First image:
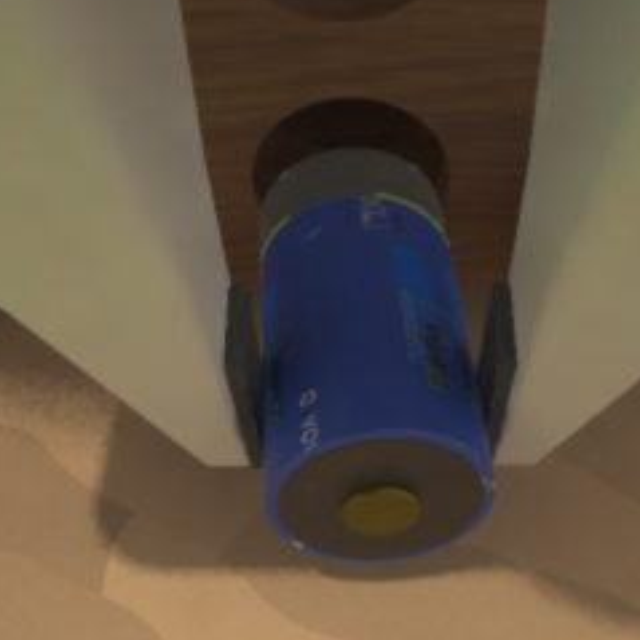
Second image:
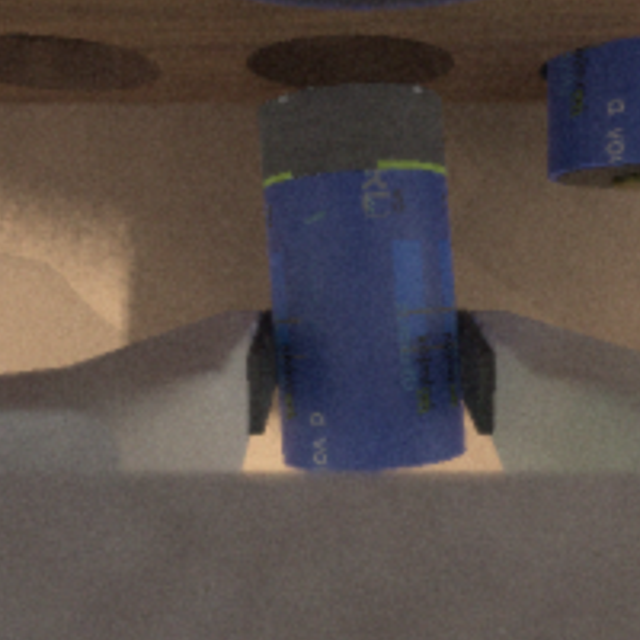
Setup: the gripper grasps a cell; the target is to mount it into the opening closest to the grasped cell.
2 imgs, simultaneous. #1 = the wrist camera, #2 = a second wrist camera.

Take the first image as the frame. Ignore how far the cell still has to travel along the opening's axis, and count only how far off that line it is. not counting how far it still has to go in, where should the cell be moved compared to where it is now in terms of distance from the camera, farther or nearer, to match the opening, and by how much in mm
nearer, 4 mm
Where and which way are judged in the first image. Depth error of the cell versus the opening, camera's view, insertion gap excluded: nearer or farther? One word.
farther
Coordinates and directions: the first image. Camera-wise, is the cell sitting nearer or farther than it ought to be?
farther
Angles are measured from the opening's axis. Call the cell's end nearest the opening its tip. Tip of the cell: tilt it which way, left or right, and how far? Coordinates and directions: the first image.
4.2° to the right
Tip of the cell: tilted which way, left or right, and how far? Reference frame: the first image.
4.2° to the left
